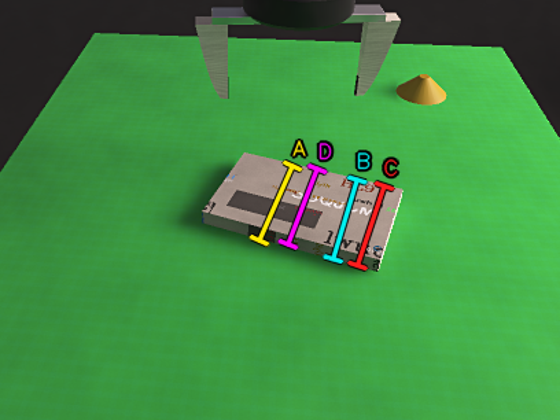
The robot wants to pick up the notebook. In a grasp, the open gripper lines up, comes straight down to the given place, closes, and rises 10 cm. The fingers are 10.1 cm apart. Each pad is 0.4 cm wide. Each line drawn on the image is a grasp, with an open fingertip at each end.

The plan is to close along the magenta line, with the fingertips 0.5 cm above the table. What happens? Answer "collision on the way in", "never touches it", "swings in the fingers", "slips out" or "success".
success
